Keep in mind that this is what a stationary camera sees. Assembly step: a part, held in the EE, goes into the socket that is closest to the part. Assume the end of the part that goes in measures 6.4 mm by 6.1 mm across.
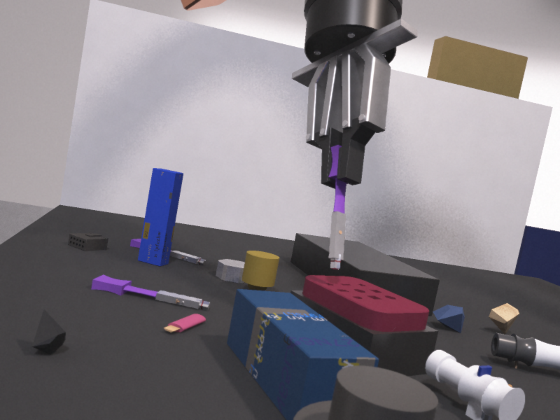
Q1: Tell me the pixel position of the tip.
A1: x=335, y=268
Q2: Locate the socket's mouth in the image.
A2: x=329, y=284
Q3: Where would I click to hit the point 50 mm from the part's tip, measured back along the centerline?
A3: x=340, y=196
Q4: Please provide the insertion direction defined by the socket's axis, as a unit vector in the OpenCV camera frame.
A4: [-0.18, 0.98, 0.10]
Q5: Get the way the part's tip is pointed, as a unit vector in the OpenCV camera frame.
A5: [-0.09, 0.96, -0.27]
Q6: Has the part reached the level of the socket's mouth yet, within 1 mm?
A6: no
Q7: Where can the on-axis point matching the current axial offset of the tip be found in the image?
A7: x=332, y=267
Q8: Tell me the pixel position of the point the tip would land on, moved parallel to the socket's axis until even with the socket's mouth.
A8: x=331, y=285
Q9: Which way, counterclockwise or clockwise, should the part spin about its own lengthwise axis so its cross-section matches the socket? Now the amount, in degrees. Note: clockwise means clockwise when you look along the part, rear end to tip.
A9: Can't tell exactly from this view: somewhere between 13.0° clockwise and 35.0° counterclockwise. I'd look again from closer, or from another side.
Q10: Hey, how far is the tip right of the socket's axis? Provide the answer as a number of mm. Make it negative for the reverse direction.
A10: +2
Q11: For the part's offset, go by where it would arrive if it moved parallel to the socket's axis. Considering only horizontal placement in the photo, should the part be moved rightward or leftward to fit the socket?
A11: It should be moved leftward.
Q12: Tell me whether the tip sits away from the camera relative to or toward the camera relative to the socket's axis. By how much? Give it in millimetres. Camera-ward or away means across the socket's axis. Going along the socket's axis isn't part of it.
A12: Hard to tell from this view: somewhere between 11 mm toward and 2 mm away. I'd look again from closer, or from another side.
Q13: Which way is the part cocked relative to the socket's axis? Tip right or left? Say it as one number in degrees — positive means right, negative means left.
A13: +7.3
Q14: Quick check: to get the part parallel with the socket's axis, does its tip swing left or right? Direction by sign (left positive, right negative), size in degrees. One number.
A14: +7.3
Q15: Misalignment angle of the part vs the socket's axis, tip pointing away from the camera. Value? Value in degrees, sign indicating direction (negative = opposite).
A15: -20.7
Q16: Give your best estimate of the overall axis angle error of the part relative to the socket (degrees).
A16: 21.9°
